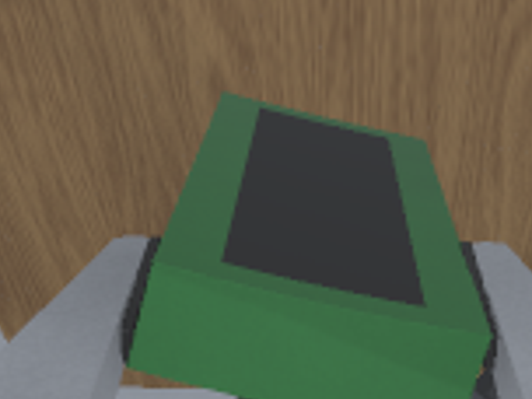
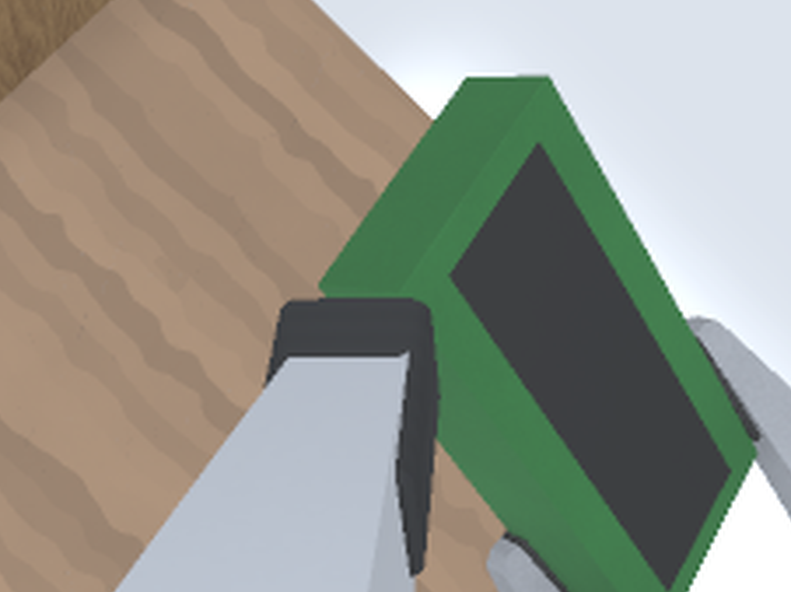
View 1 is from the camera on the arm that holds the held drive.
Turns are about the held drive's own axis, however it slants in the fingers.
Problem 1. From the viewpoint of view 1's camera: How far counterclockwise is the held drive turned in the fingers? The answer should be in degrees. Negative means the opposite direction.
-13.3
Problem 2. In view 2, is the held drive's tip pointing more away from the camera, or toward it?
Toward
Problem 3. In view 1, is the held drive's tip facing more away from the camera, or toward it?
Away
